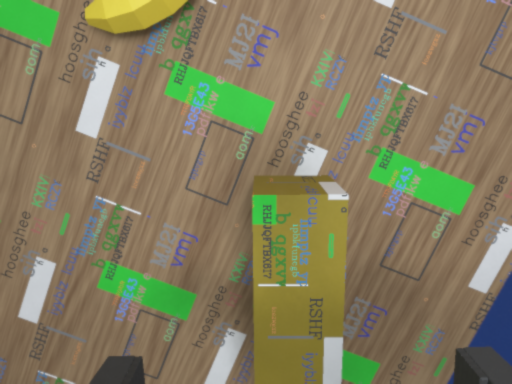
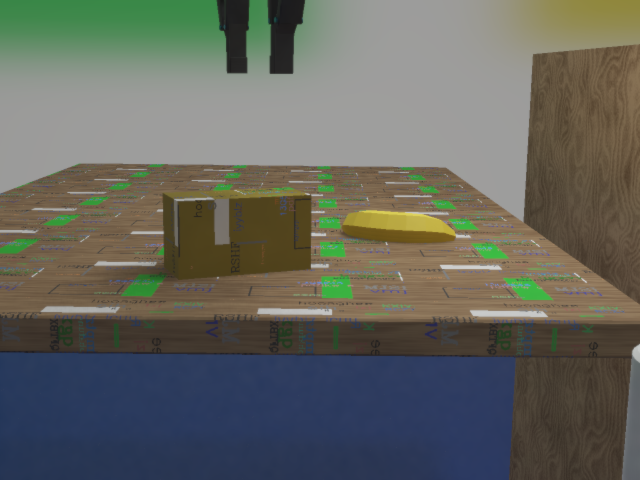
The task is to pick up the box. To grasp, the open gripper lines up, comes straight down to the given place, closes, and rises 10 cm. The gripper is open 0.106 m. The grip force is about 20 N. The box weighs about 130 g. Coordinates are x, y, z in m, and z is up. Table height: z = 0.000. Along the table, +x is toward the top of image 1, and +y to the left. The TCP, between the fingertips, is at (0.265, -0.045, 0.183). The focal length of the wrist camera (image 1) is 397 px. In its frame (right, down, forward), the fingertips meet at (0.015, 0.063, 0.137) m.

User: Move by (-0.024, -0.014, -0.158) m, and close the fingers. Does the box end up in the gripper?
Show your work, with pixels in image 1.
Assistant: Open fingertips: (226, 267) and (368, 262)
Their height above the table: 0.025 m
Way in: clear.
The fingers overlap it by 0.047 m from their tips.
Width at the pads: 0.057 m
Once gripped, the pads press on it head-on.
Weight: about 130 g
Center of mass: (294, 271), 0.001 m horizontally from the middle of where it's gripped
The pads can hold that.
Answer: Yes.
